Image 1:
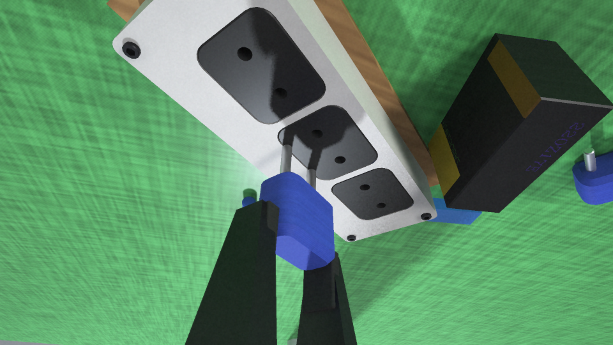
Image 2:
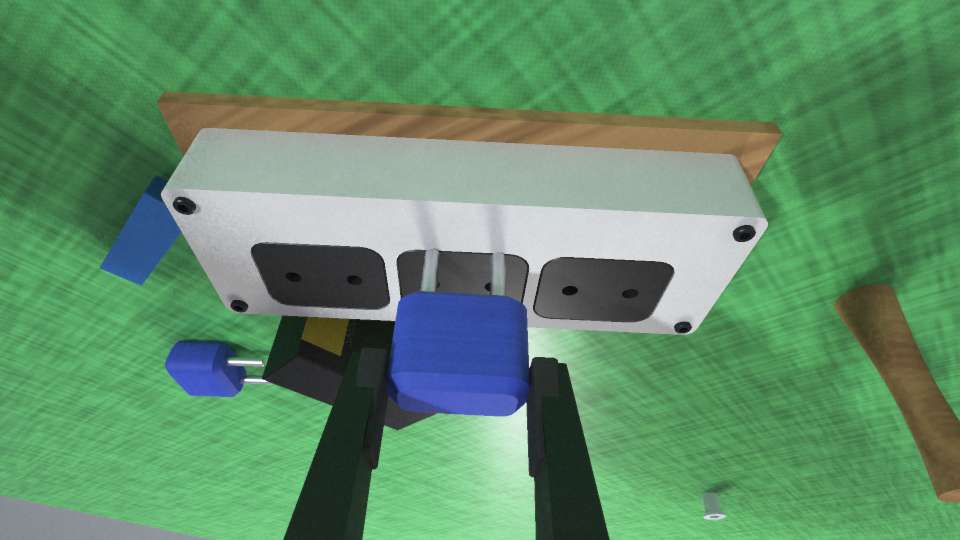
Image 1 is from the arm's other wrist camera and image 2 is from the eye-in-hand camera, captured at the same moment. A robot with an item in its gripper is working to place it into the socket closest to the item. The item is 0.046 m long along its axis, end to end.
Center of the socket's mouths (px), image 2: x=462, y=285
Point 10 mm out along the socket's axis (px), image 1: x=329, y=165
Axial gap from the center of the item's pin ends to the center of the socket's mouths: 0 mm
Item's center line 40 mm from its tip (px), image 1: x=296, y=239
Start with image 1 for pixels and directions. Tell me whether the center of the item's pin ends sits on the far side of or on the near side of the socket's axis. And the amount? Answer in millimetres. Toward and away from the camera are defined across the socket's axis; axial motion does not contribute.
Far side, 8 mm
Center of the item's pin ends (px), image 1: x=299, y=159
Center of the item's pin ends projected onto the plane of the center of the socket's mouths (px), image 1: x=299, y=159
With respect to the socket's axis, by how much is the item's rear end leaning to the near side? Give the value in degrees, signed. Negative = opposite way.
0
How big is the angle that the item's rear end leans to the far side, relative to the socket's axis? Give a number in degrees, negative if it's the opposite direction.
0
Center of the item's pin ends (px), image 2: x=465, y=254
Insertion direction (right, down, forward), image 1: [0.03, -0.77, 0.64]
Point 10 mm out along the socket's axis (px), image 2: x=460, y=311
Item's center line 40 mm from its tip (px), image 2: x=458, y=380
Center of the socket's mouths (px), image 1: x=328, y=147
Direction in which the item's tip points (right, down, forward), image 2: [0.03, -0.78, 0.63]
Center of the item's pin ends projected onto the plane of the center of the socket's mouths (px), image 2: x=465, y=254
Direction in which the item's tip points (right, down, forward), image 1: [0.02, -0.77, 0.64]
